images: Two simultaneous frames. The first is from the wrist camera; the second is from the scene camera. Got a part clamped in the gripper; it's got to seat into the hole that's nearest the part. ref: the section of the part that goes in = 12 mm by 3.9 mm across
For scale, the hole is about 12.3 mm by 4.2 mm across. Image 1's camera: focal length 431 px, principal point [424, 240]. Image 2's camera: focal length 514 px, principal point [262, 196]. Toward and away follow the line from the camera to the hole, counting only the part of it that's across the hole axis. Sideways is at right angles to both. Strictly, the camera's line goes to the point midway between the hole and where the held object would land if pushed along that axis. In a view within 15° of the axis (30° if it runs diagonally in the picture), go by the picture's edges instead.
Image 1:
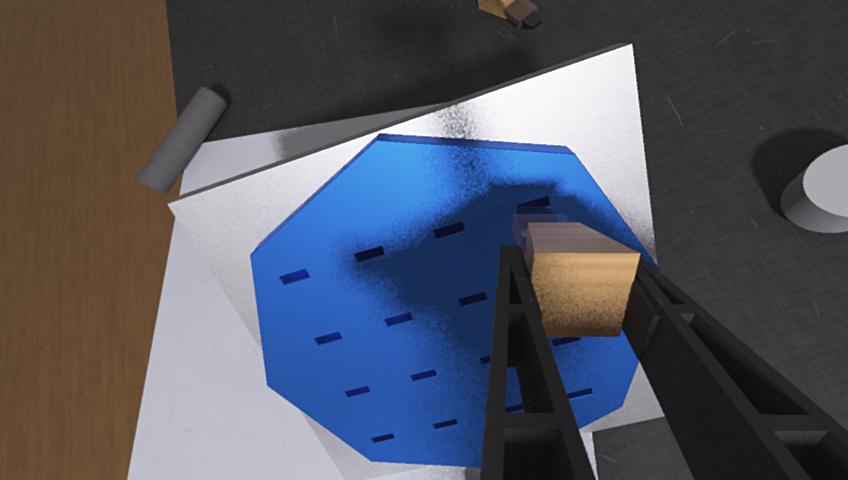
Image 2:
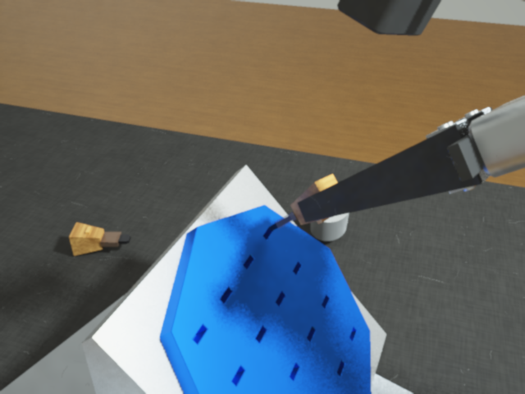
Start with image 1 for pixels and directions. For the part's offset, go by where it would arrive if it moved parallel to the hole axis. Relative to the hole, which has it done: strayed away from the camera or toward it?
toward
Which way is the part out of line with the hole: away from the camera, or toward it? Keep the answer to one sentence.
It is out of line toward the camera.
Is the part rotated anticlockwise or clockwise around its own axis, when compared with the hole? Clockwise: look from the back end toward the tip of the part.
Clockwise
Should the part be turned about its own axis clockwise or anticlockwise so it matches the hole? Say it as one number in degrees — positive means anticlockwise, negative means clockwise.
18
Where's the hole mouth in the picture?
[534, 205]
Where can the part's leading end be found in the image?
[531, 210]
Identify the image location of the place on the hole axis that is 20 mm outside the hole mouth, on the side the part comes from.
[546, 226]
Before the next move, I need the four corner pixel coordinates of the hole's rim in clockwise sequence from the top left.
[517, 205], [548, 196], [550, 205], [519, 214]
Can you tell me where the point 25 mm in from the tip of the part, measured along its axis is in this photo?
[547, 240]
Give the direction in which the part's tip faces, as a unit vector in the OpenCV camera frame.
[0.01, -0.44, 0.90]
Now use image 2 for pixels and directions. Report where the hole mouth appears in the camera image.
[268, 233]
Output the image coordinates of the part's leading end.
[273, 227]
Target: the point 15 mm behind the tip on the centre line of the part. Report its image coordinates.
[287, 219]
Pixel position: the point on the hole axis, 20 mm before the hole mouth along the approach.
[287, 223]
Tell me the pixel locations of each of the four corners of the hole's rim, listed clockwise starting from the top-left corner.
[269, 226], [273, 230], [266, 240], [263, 235]
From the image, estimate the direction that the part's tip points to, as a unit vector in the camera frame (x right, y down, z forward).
[-0.67, 0.41, 0.62]
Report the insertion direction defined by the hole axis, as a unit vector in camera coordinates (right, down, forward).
[-0.67, 0.41, 0.62]
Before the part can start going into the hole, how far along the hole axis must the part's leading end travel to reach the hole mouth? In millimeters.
9.5 mm
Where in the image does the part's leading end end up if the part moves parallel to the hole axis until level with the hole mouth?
[264, 232]
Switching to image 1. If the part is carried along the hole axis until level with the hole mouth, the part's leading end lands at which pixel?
[526, 200]
